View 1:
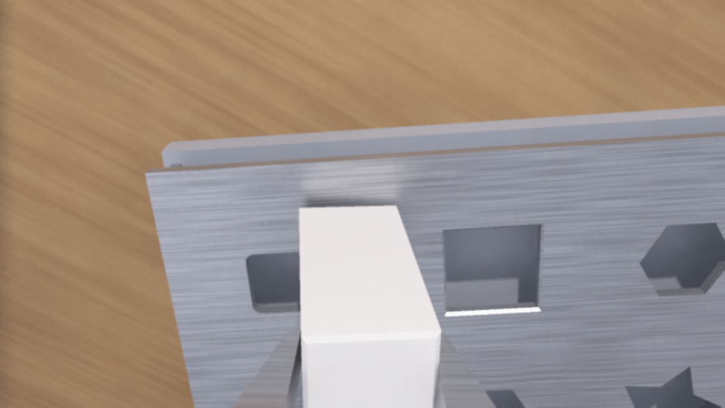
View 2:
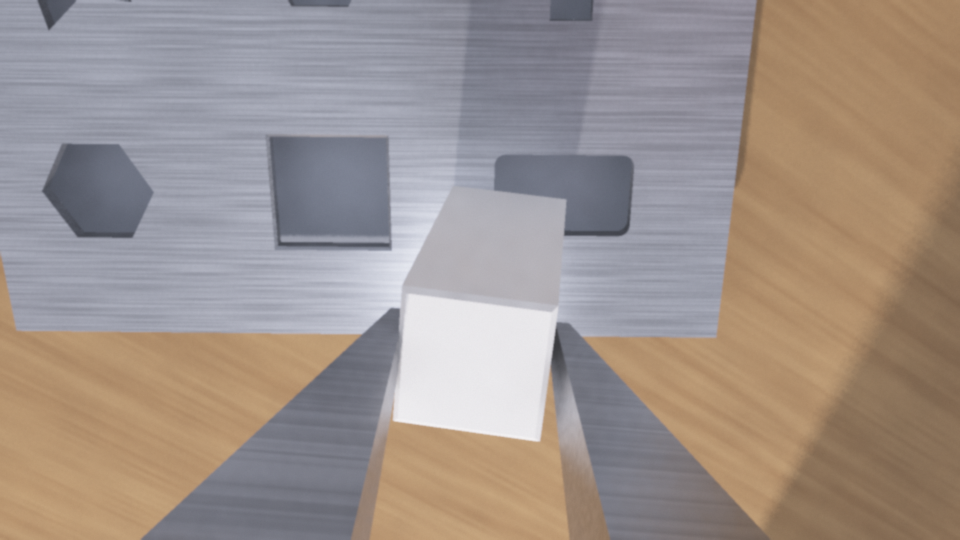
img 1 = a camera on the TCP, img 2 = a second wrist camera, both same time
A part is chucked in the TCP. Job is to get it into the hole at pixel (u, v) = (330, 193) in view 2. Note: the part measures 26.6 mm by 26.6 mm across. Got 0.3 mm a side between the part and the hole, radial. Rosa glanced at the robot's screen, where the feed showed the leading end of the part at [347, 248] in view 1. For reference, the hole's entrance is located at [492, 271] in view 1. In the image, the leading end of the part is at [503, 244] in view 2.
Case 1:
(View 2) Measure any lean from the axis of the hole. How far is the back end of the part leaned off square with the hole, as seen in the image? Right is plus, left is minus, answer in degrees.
-6°

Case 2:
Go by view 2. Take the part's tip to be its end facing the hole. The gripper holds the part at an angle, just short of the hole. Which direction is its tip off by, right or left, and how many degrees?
Right, 6 degrees

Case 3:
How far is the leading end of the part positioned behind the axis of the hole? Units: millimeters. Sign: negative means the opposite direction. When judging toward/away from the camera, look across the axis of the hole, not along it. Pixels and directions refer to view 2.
2

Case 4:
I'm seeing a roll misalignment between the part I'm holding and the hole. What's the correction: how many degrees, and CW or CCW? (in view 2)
5° CCW

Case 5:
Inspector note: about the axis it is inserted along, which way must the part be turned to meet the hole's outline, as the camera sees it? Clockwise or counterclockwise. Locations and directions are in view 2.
counterclockwise
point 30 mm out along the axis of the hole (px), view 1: [512, 329]
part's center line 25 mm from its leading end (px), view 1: [354, 293]
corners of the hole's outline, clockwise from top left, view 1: [444, 231], [541, 226], [538, 309], [447, 313]
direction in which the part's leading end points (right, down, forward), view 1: [-0.09, -0.39, 0.92]
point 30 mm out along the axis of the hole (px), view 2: [306, 235]
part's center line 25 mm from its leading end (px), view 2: [493, 283]
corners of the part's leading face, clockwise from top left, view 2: [457, 189], [561, 201], [548, 298], [449, 285]
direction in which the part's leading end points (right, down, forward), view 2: [0.11, -0.36, 0.92]
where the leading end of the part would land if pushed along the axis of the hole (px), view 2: [503, 240]
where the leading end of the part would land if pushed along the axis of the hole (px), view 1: [347, 244]

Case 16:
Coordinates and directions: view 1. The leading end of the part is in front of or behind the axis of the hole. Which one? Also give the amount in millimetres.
15 mm in front
